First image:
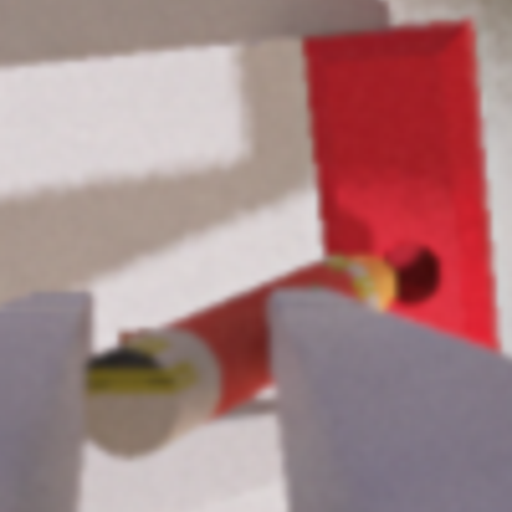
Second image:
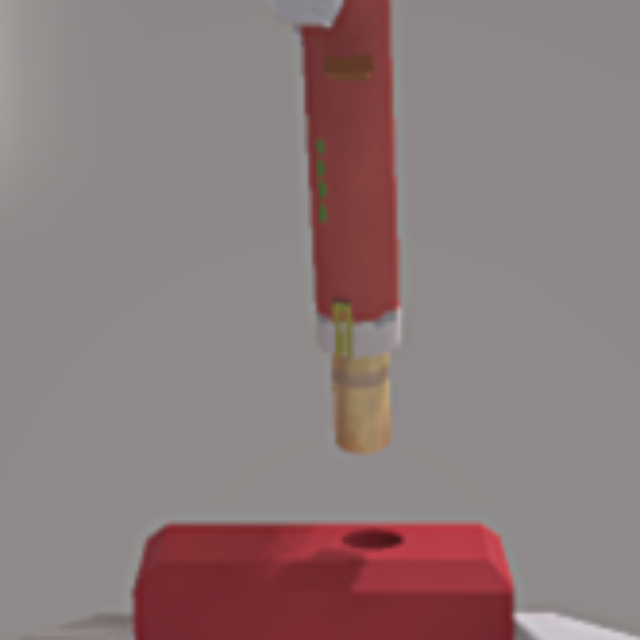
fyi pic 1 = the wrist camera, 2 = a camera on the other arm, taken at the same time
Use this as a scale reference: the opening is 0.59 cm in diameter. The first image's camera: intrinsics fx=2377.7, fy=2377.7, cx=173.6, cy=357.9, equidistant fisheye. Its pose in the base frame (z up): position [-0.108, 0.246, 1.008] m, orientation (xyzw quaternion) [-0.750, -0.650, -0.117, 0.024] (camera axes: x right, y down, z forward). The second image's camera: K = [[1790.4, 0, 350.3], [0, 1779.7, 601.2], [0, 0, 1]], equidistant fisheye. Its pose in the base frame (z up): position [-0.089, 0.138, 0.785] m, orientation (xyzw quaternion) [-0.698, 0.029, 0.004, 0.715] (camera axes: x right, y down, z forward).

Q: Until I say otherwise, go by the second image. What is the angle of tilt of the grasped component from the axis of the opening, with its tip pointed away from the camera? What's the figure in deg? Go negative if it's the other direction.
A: 9

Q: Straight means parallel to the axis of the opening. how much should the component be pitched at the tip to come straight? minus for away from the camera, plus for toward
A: +9°

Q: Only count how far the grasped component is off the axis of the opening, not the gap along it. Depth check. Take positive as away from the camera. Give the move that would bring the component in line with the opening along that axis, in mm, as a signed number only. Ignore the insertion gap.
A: +2.8

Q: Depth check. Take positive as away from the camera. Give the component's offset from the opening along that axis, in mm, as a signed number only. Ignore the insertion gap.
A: -2.8

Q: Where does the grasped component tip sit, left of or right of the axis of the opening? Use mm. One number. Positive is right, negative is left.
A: -0.9

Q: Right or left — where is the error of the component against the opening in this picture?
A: Left
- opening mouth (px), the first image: (409, 273)
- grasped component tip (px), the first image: (367, 284)
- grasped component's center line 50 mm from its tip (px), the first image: (174, 379)
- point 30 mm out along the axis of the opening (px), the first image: (377, 332)
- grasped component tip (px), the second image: (363, 442)
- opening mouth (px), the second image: (372, 538)
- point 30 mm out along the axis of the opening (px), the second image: (373, 233)
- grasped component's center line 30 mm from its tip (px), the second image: (350, 134)
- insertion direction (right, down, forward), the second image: [0.00, 0.93, 0.37]
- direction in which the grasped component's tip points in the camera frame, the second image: [0.04, 0.86, 0.51]
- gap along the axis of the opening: 10.6 mm
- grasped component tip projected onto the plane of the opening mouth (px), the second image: (362, 548)
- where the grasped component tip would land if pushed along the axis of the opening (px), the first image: (379, 265)

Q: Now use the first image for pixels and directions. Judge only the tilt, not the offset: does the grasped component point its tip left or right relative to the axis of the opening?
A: right

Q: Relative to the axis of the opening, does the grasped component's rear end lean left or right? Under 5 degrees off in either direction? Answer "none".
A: left
